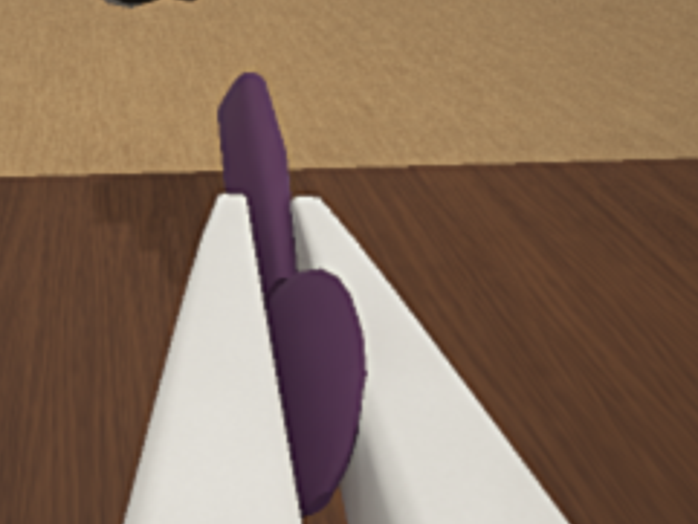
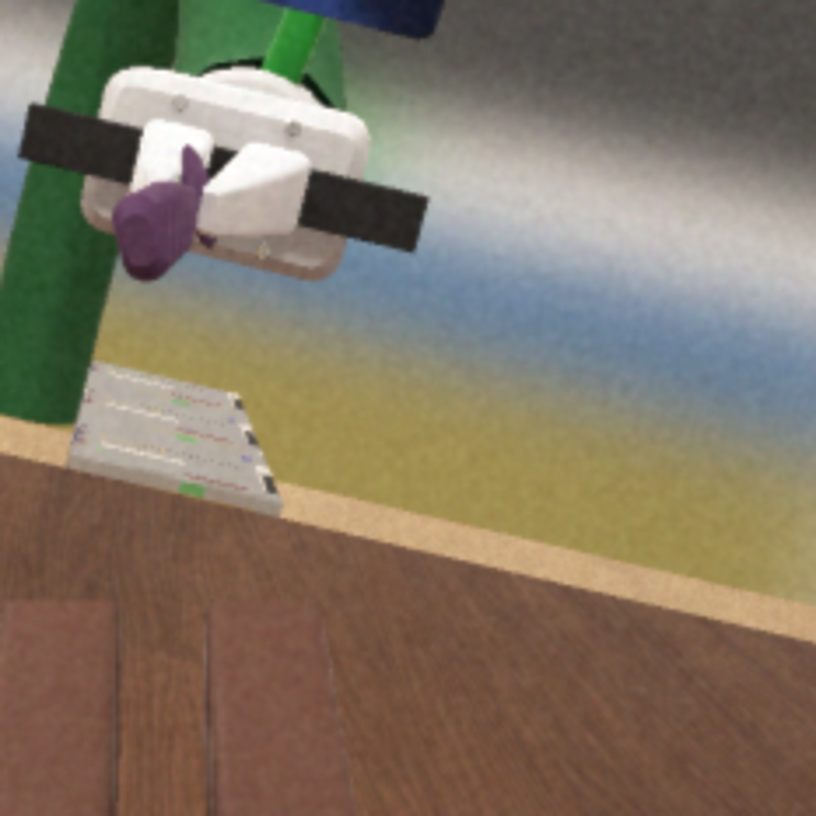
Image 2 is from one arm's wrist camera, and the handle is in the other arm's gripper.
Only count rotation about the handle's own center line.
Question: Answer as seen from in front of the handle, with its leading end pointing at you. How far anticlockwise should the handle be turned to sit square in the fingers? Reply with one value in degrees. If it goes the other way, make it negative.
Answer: -27
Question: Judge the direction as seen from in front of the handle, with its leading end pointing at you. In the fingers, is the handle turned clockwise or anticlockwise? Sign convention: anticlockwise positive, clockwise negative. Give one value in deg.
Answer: +27
